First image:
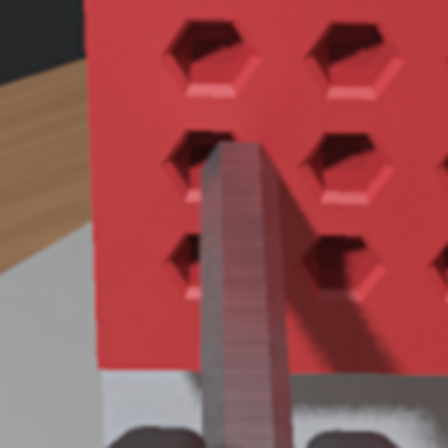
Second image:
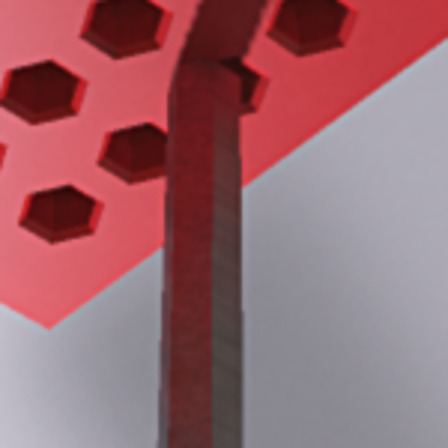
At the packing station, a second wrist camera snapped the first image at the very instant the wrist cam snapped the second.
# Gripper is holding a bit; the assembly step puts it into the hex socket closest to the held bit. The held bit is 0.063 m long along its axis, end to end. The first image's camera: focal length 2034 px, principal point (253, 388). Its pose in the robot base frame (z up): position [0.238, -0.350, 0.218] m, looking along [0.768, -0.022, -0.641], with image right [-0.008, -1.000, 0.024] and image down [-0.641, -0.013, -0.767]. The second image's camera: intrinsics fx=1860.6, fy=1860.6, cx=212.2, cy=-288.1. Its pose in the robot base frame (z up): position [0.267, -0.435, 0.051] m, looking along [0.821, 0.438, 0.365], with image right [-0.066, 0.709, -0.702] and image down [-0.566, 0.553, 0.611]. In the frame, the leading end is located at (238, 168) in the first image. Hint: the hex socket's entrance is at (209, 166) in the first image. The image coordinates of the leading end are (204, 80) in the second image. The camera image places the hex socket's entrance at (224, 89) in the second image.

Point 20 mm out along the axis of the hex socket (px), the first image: (207, 317)
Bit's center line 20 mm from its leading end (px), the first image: (243, 300)
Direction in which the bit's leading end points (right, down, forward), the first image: [-0.02, -0.57, 0.82]
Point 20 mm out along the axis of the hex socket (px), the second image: (243, 287)
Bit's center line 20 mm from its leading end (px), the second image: (202, 289)
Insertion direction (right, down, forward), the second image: [-0.07, -0.57, 0.82]
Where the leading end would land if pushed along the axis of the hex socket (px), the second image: (203, 77)
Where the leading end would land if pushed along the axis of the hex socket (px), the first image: (238, 166)
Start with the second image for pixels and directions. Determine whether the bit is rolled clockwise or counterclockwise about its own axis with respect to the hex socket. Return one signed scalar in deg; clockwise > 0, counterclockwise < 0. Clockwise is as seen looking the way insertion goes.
0
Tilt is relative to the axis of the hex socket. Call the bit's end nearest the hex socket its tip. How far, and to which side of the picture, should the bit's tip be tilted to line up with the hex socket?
4° to the left
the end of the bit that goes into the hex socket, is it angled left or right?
right
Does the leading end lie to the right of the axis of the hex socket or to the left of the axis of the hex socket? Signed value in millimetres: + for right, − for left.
-2
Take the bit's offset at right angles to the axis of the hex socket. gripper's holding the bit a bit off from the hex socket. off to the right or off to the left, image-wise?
to the left
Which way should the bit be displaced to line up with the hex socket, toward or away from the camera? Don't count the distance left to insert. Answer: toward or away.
away
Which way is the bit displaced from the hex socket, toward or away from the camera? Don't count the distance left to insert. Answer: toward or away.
toward
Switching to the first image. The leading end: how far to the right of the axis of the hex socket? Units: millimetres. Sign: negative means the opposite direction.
2
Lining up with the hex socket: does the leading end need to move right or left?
Left
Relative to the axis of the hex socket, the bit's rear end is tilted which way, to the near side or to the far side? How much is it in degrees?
5° to the near side
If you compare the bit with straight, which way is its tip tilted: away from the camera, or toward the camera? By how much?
Away from the camera, 5 degrees
